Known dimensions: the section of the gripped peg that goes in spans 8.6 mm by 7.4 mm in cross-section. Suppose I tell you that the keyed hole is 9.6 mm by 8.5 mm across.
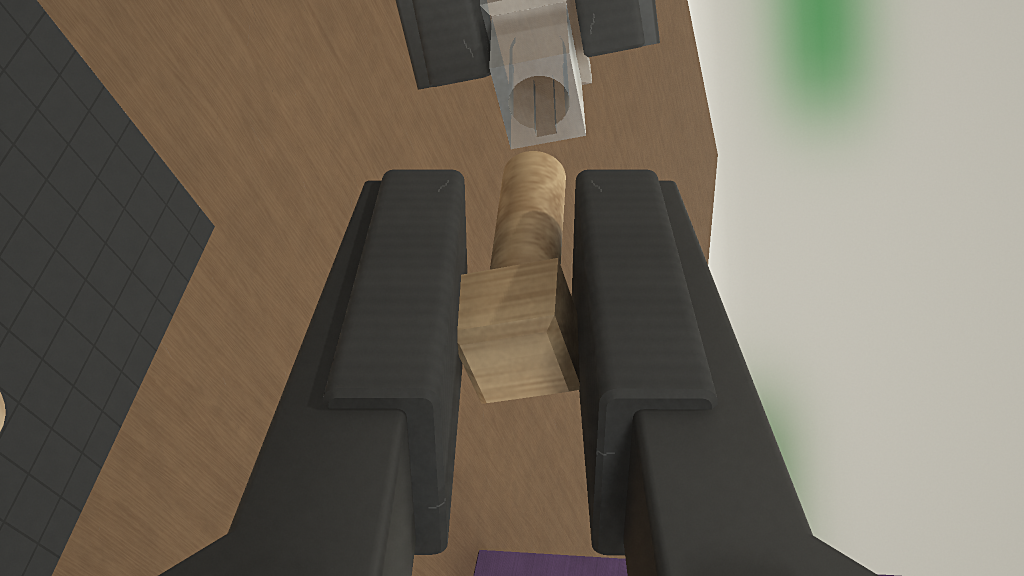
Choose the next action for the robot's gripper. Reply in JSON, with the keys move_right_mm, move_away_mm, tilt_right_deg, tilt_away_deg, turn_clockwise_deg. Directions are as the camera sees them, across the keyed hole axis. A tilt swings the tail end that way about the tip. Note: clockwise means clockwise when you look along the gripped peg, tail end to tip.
{"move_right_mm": 0.8, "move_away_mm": 4.5, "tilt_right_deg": 4, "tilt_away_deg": -1, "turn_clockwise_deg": 4}
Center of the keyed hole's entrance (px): x=539, y=102
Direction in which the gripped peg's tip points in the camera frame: [0.08, -0.68, 0.73]
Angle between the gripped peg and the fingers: 11.5°
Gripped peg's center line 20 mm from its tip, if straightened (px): x=536, y=289
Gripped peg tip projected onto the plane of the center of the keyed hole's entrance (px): x=532, y=74
